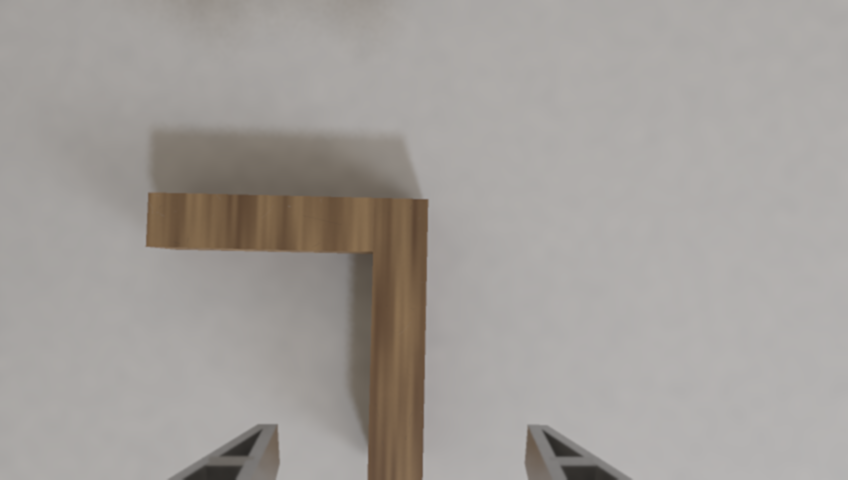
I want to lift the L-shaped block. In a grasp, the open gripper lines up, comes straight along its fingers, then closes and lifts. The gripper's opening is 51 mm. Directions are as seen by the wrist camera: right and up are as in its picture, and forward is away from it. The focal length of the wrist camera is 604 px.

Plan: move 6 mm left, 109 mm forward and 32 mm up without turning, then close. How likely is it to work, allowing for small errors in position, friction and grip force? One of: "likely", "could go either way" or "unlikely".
likely

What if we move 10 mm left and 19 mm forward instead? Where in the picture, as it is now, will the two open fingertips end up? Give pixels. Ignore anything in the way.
[258, 416] and [472, 417]
